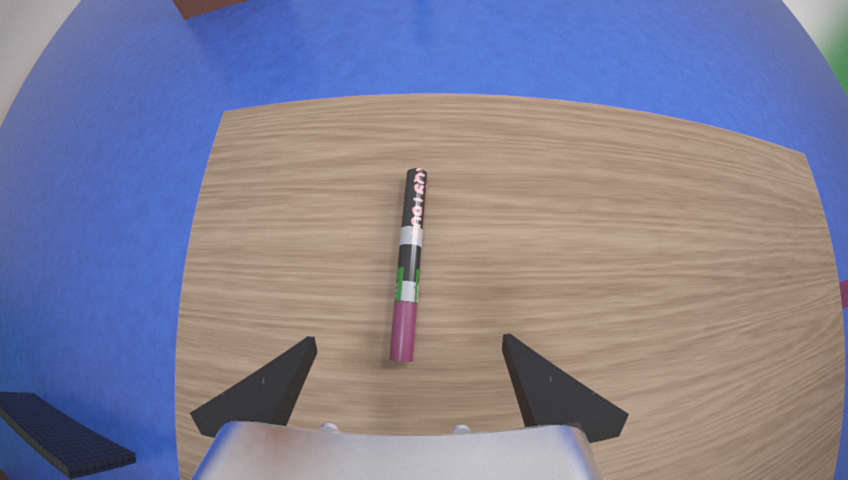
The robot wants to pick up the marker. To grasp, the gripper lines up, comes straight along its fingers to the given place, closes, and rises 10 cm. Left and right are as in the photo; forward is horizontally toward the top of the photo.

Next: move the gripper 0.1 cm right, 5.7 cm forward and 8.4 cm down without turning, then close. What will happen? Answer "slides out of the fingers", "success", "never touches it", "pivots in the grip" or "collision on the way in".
success

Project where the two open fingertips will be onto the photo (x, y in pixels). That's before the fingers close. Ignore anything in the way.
[361, 263] and [476, 260]

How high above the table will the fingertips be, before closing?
1.2 cm
